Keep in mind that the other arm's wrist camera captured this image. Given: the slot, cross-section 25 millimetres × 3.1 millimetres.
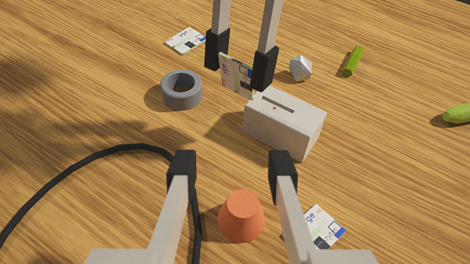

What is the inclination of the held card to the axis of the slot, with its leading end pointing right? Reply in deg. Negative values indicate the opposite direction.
3
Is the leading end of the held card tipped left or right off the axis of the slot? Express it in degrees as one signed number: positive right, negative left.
3
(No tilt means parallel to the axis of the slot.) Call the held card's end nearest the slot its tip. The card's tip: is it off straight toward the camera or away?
Away, by 10°.
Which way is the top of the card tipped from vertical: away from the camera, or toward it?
toward
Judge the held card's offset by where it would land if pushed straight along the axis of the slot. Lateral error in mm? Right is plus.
-27.7 mm
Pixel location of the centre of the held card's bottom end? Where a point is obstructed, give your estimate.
[237, 92]
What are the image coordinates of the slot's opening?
[277, 104]
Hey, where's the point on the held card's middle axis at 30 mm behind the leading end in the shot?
[236, 62]
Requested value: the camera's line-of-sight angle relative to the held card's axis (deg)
35°
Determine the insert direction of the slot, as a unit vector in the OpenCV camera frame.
[-0.04, 0.63, 0.78]
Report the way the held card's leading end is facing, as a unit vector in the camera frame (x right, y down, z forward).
[0.04, 0.48, 0.87]
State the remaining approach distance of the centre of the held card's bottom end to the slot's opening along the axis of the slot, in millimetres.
9.1 mm
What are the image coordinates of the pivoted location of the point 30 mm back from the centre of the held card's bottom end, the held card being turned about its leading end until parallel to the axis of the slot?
[239, 56]
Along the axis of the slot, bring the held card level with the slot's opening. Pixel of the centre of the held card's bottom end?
[237, 101]
